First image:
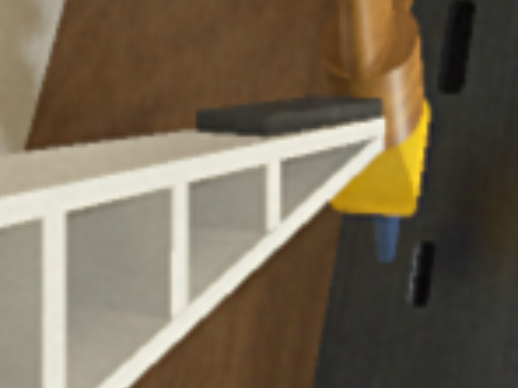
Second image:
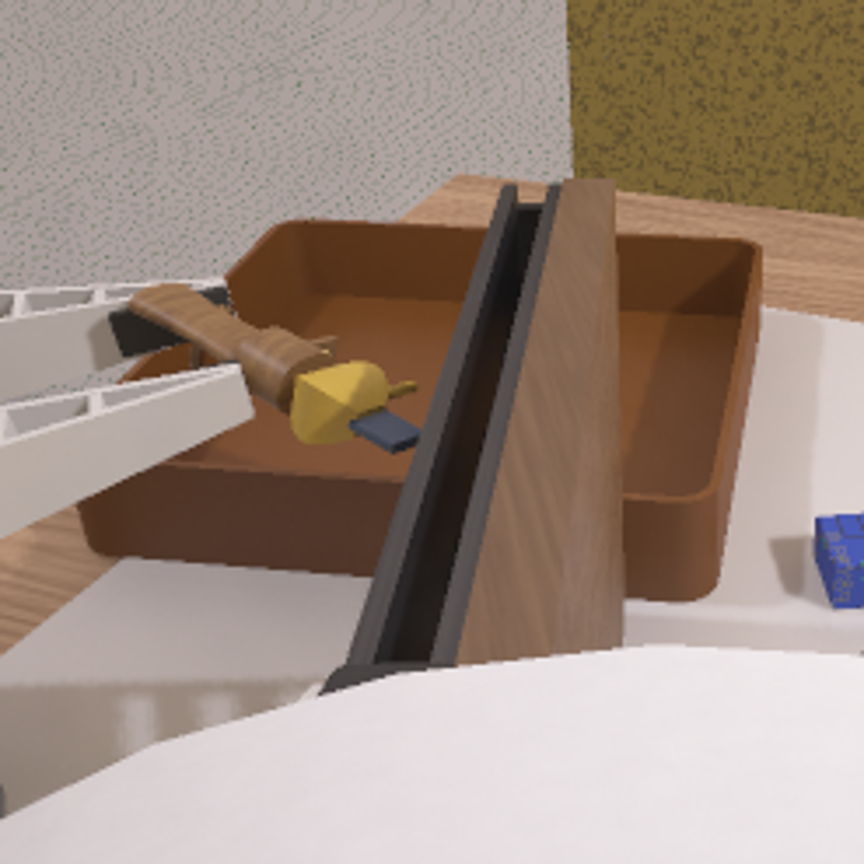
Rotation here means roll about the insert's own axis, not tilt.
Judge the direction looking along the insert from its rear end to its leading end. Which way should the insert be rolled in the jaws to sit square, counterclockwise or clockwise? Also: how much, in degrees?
Counterclockwise, 2°
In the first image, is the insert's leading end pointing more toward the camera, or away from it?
Away
